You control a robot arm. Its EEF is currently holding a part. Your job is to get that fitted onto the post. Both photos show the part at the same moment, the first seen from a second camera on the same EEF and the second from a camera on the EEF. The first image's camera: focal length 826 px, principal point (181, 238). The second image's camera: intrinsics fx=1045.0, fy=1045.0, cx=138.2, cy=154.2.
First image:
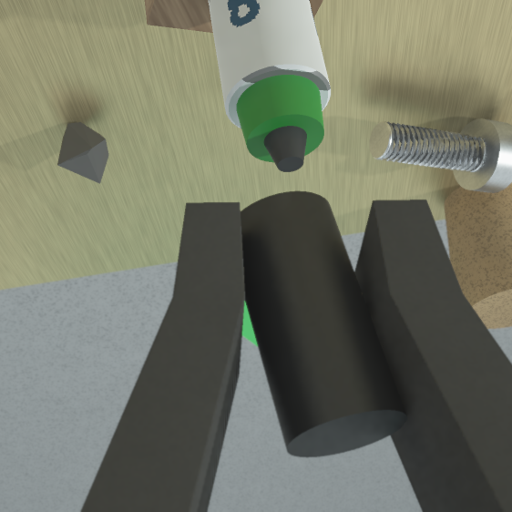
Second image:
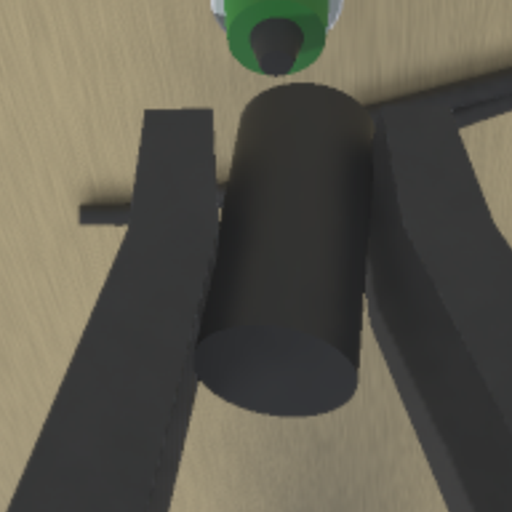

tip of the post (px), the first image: (290, 164)
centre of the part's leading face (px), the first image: (278, 221)
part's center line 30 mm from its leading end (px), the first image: (330, 383)
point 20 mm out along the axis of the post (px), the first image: (309, 261)
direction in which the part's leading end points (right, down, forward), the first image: [-0.20, -0.83, 0.52]
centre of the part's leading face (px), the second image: (306, 131)
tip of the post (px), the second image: (276, 64)
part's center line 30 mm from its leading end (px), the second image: (282, 312)
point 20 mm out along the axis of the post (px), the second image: (275, 164)
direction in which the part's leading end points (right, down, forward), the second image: [0.20, -0.72, 0.67]
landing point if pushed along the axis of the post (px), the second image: (305, 71)
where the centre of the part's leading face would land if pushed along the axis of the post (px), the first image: (267, 163)
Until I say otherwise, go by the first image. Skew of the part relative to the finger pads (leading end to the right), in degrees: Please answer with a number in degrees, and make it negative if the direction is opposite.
-12
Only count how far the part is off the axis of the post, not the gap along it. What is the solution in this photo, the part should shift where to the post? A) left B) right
B
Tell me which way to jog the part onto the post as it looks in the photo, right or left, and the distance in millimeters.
Right, 3.9 millimeters
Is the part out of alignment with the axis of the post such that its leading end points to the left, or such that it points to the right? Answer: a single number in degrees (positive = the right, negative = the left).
-6
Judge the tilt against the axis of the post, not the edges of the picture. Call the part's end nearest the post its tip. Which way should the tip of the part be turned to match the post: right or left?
Right
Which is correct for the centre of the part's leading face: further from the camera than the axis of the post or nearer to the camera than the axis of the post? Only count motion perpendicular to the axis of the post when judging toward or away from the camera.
nearer
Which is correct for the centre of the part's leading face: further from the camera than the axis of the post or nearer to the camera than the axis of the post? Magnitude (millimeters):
nearer, 1.9 mm
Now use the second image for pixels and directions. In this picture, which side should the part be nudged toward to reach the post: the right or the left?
It should be nudged toward the left.
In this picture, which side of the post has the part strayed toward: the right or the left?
It has strayed toward the right.
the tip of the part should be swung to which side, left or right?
left
